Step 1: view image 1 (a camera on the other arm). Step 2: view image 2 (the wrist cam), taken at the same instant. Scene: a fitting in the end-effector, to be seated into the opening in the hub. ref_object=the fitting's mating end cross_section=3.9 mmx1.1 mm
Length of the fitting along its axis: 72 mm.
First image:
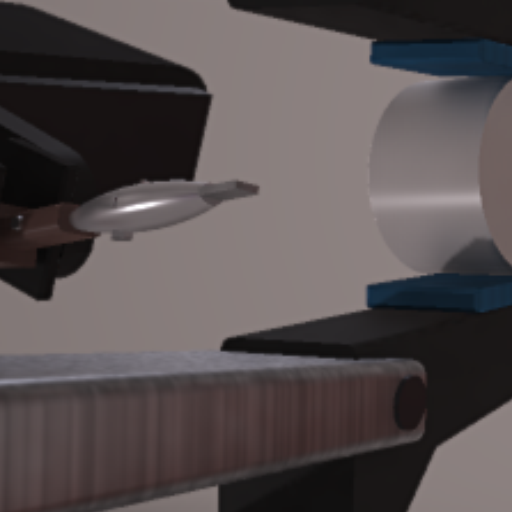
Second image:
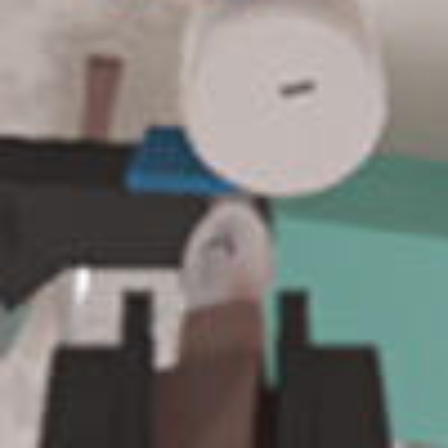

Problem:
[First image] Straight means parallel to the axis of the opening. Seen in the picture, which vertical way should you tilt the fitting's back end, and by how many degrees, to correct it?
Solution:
Up, 7°
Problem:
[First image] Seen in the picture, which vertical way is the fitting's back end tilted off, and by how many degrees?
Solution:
Down, 7°
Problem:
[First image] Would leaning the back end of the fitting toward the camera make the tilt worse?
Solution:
Yes
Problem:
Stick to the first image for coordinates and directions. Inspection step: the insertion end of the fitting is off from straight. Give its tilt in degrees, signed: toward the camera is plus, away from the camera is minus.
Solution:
-2°
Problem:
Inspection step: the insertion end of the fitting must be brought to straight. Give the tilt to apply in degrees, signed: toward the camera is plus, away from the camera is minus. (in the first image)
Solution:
2°
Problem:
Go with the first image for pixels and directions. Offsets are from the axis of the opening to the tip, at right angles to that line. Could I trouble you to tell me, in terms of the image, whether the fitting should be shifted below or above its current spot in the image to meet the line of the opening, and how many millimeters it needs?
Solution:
Below, 1.3 mm
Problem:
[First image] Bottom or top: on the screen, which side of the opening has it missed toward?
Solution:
top
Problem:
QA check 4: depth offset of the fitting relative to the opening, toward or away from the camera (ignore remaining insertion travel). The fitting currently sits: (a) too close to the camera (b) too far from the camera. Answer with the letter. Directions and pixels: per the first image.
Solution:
a
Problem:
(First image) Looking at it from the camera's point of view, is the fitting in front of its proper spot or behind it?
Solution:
front
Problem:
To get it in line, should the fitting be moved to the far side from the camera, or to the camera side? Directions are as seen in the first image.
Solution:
To the far side from the camera, 7.6 mm.
